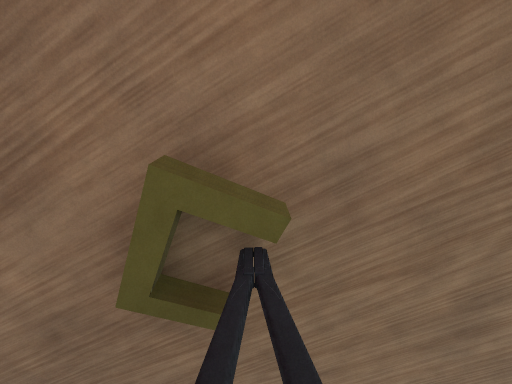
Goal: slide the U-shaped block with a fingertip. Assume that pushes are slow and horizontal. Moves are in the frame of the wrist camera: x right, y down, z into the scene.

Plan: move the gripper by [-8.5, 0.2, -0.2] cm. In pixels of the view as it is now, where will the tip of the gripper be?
[118, 258]

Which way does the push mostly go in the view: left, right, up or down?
left

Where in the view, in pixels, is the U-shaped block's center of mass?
[184, 252]

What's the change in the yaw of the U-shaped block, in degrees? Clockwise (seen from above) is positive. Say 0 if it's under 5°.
0
